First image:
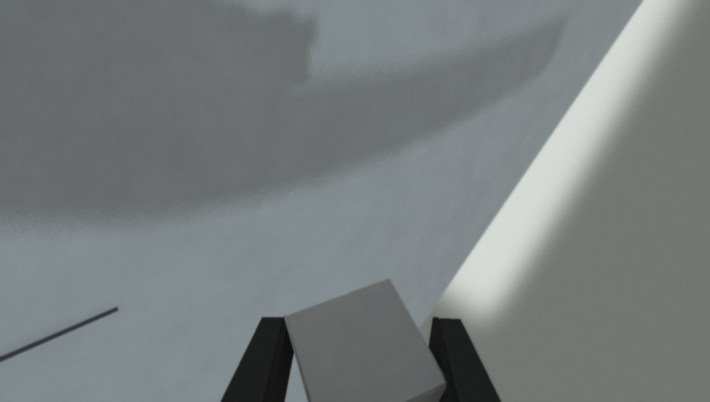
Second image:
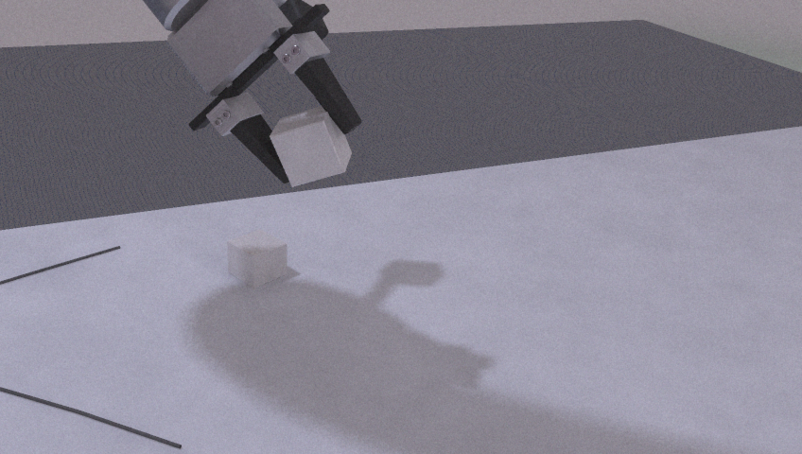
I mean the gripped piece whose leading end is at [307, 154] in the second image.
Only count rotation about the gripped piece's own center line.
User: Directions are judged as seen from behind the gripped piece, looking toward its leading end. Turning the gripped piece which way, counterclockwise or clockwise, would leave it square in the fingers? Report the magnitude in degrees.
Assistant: Clockwise, 23°
